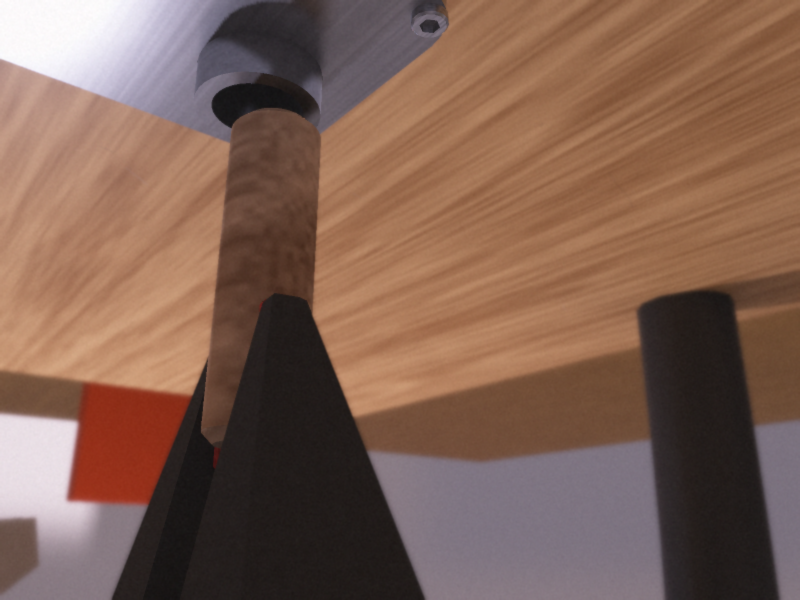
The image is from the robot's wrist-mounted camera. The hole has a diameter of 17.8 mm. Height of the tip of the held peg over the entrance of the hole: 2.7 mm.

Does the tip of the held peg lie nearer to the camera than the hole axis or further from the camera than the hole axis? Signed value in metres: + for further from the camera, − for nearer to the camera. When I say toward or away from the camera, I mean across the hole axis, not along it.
0.001
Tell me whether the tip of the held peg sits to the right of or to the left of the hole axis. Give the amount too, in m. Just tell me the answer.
Right, 0.004 m
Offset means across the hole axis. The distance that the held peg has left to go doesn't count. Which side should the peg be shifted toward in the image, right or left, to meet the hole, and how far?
Left, 4 mm
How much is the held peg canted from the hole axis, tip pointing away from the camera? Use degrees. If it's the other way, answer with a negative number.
1
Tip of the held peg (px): (277, 128)
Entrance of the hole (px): (258, 111)
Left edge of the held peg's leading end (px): (242, 124)
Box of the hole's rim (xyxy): [211, 83, 303, 136]
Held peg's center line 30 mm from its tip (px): (266, 267)
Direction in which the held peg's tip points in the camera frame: [0.00, -0.94, 0.35]
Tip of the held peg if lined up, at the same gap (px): (257, 123)
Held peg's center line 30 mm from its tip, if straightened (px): (267, 269)
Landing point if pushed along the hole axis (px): (277, 116)
